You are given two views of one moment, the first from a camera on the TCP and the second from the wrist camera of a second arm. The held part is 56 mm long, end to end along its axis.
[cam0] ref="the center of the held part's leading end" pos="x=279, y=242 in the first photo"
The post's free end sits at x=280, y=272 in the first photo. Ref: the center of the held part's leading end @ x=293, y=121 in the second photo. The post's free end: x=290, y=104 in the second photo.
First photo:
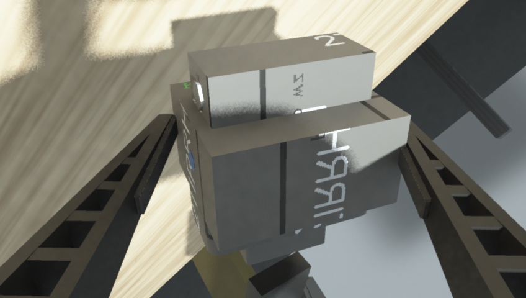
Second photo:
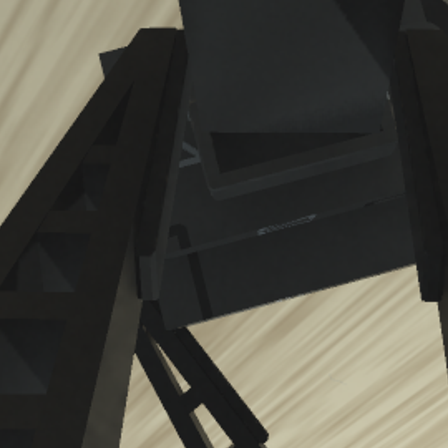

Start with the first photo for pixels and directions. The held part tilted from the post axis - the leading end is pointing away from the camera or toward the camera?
toward
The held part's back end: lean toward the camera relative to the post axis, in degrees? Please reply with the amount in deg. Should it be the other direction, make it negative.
-9
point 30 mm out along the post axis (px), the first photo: x=296, y=205
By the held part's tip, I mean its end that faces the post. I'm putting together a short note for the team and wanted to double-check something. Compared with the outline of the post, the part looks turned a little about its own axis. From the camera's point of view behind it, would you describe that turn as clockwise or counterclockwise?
Clockwise
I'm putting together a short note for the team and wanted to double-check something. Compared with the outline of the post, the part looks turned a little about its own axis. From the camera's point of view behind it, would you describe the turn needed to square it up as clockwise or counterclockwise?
Counterclockwise
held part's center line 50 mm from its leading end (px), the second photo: x=291, y=172
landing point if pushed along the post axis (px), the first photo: x=274, y=266
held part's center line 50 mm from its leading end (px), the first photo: x=280, y=77
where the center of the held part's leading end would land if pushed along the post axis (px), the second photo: x=294, y=81
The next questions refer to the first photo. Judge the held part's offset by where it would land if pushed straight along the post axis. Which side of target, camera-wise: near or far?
Far.
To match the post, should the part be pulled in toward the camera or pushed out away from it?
Pulled in
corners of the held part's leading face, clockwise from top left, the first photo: x=234, y=240, x=307, y=220, x=325, y=243, x=247, y=266
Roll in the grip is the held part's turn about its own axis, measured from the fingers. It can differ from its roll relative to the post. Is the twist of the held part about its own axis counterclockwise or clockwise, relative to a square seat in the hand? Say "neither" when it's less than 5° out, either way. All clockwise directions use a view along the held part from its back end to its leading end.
counterclockwise
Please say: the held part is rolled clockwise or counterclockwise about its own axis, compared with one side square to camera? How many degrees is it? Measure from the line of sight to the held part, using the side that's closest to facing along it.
counterclockwise, 24°
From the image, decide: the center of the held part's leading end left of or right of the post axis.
left
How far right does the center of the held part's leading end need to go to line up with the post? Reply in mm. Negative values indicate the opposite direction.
2.3
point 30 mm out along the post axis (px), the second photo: x=290, y=192
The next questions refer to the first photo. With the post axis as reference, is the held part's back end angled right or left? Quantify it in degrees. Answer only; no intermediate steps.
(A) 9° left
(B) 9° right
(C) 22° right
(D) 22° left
A
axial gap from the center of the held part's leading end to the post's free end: 11.9 mm
